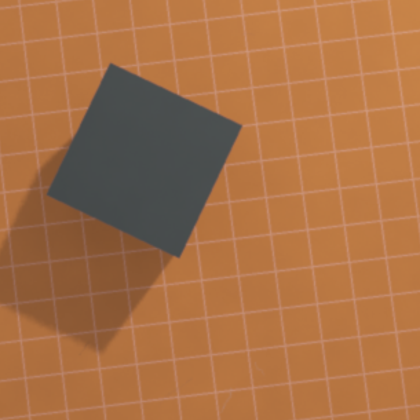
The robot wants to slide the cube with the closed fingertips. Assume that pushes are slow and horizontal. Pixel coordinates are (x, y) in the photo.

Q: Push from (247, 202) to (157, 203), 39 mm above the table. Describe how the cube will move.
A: It slides, and turns clockwise by about 15° (seen from above).
